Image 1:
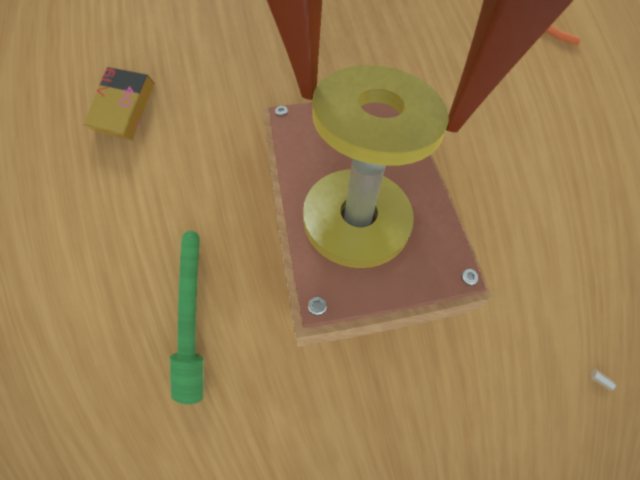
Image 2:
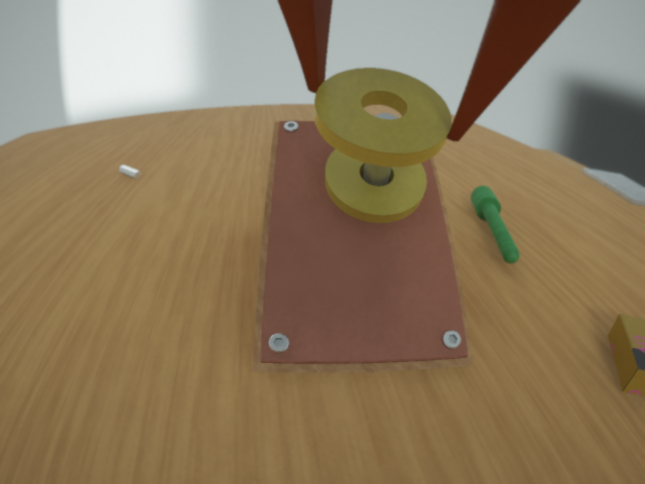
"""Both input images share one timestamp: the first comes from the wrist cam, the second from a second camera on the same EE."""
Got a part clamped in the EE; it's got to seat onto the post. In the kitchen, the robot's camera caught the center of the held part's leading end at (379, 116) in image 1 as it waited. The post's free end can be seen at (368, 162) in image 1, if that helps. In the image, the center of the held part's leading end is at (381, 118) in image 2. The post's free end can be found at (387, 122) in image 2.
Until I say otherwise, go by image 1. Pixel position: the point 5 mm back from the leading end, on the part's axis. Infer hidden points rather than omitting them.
(381, 103)

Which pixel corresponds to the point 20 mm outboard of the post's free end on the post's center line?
(378, 109)

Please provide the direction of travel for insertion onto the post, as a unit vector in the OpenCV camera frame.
[-0.02, 0.50, 0.87]

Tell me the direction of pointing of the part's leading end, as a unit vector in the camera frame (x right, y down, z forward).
[-0.02, 0.49, 0.87]

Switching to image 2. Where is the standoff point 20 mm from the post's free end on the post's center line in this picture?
(398, 71)

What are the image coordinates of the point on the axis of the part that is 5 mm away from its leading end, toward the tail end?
(384, 105)

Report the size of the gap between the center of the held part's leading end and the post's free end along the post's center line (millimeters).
9.3 mm

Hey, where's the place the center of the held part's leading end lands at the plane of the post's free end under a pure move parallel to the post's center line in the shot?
(377, 141)

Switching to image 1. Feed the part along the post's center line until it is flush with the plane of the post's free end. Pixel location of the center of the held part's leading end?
(374, 139)

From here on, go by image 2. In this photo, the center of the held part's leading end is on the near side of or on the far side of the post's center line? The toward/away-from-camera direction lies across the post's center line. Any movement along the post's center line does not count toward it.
Near side

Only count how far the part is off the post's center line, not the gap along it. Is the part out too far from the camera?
No

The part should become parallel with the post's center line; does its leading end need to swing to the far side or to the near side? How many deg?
Far side, 1°

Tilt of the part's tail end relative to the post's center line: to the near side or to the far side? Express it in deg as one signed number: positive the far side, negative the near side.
1
